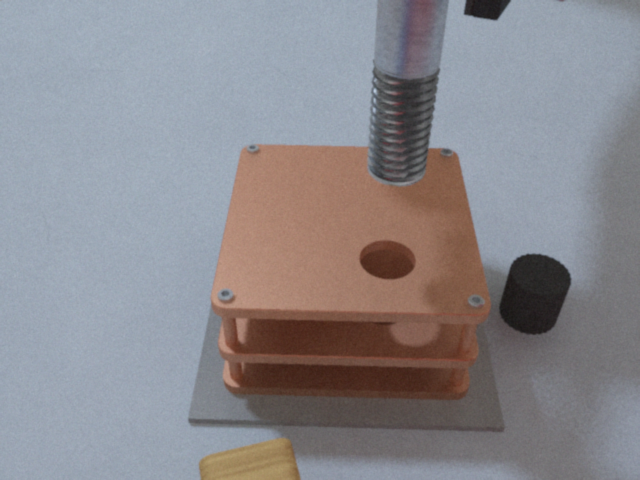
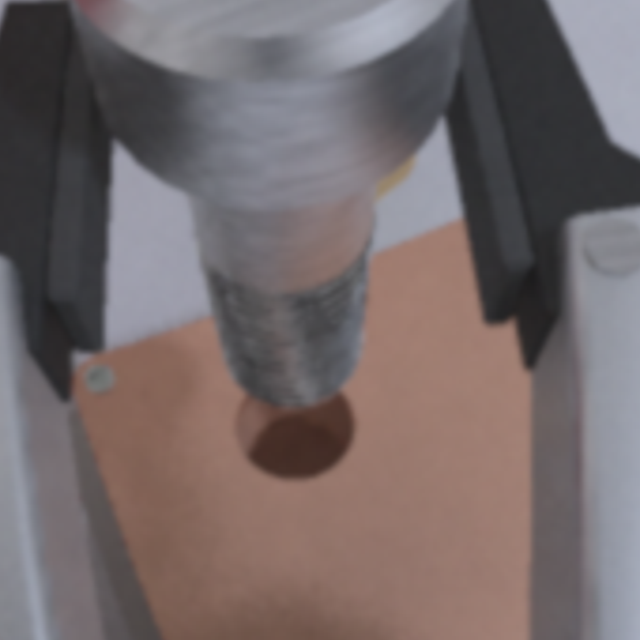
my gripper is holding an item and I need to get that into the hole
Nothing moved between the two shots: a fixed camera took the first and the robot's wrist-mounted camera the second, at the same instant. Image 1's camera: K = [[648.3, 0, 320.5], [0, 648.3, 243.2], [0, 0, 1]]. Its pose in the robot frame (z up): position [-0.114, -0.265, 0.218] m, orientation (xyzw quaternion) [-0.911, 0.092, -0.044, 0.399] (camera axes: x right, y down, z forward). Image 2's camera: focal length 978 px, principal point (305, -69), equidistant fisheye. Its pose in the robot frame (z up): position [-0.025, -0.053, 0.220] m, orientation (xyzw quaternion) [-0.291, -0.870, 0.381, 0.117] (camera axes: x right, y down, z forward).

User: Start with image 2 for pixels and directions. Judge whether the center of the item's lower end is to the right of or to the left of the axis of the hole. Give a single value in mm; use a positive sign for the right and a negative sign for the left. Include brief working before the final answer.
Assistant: Lower end at (291, 346), hole at (295, 424)
Gap along the axis ≈ 39.8 mm
Pushed straight in, it lands at (298, 431)
Its miss has a component of 3.1 px to the right
Scale that way ≈ 5.73 px/mm
Offset = 3.1 / 5.73 = 0.5 mm
Answer: 0.5
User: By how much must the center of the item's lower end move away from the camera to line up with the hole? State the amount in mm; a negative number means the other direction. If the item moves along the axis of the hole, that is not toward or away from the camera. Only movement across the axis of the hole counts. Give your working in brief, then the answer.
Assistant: Image 2: lower end at (291, 346), hole at (295, 424)
Image 1: lower end at (396, 170), hole at (387, 259)
Let g be the gap along the axis, d the offset away from image 2's camera, and s the offset to the right in image 2
s ≈ 0.5 mm
In image 2 it looks 11.3 mm out along the axis: 0.31 g + 0.95 d = 11.3
In image 1 it looks 29.7 mm out along the axis: 0.72 g - 0.68 d + 0.14 s = 29.7
Solving: g = 40.0 mm, d = -1.2 mm
Answer: 1.2
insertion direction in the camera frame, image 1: [-0.01, 0.74, 0.68]
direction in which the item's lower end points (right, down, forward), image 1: [-0.01, 0.74, 0.67]
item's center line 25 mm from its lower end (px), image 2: (286, 268)
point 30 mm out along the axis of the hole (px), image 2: (289, 364)
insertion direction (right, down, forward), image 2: [0.02, 0.73, 0.68]
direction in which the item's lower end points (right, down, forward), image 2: [0.01, 0.72, 0.69]
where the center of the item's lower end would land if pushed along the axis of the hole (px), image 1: (386, 256)
